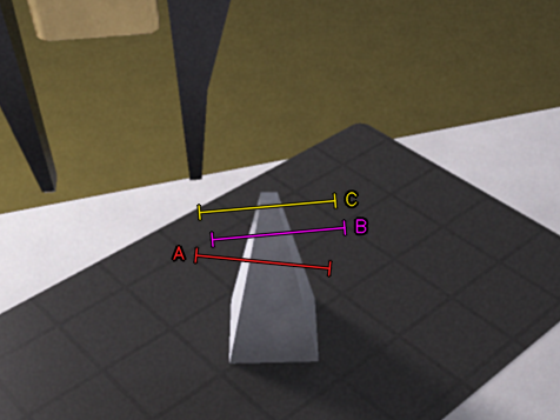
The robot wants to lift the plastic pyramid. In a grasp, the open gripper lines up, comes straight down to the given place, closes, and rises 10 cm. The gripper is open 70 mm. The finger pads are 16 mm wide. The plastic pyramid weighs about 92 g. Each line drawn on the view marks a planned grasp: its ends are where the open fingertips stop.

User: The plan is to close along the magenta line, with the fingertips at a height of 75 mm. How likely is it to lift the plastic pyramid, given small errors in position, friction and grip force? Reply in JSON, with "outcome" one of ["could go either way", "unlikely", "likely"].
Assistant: {"outcome": "likely"}
